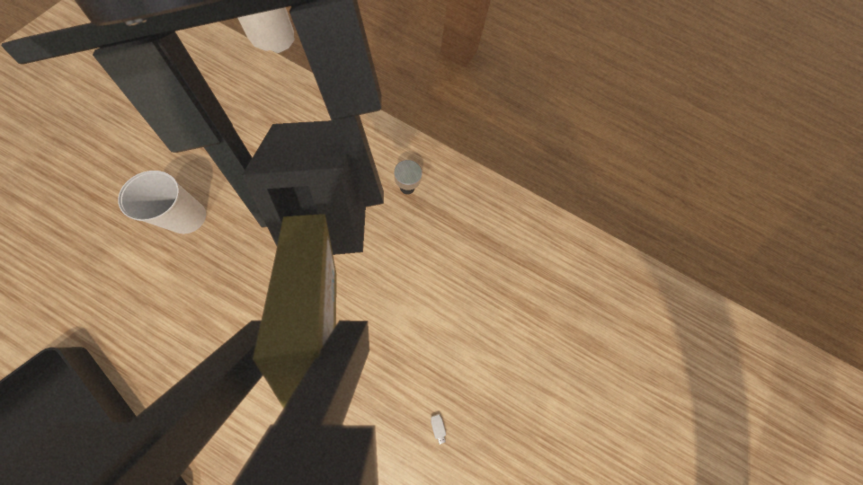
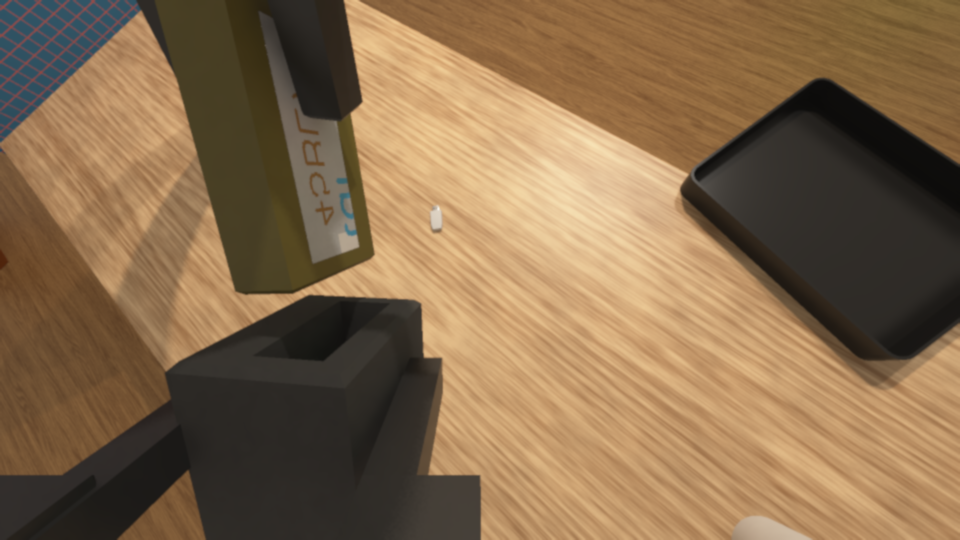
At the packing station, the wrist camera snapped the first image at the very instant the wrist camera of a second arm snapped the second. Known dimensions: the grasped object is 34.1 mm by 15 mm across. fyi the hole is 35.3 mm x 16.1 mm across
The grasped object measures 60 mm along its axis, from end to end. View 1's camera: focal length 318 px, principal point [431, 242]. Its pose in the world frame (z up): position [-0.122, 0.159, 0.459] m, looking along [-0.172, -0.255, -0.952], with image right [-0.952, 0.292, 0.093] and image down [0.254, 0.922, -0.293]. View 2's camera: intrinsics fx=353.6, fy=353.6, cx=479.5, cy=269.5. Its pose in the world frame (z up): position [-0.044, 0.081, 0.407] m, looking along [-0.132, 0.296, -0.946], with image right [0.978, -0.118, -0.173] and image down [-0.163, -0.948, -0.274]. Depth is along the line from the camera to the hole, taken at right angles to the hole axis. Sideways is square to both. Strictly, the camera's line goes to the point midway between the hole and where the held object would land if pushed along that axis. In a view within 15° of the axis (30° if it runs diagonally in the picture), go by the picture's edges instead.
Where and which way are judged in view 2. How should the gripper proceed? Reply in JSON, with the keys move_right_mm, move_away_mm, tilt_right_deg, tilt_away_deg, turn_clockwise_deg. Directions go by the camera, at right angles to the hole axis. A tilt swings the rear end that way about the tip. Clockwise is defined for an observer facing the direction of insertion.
{"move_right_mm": 2.5, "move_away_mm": -6.7, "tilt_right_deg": 5, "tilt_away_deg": -2, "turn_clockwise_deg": -5}
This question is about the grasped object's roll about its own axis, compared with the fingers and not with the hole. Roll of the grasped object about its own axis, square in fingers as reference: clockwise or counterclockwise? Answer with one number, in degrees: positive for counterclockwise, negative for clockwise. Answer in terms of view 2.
-5
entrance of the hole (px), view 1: [300, 221]
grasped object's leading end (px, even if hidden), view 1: [312, 246]
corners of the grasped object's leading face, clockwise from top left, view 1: [287, 217], [322, 214], [333, 270], [304, 273]
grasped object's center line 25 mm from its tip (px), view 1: [308, 292]
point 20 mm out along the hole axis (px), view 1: [291, 254]
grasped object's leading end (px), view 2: [316, 274]
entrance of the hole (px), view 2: [333, 325]
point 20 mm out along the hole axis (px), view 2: [324, 247]
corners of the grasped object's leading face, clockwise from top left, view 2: [245, 294], [333, 261], [370, 259], [293, 293]
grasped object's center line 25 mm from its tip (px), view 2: [295, 175]
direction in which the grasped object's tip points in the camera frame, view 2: [0.09, 0.97, 0.24]
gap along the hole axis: 11.9 mm
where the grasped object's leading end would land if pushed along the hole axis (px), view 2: [321, 317]
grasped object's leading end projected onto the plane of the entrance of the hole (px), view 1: [317, 227]
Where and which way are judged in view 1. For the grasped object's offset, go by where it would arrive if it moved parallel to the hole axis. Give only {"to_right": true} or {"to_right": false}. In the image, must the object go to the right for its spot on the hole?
{"to_right": false}
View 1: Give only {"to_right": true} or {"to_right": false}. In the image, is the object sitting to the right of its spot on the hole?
{"to_right": true}
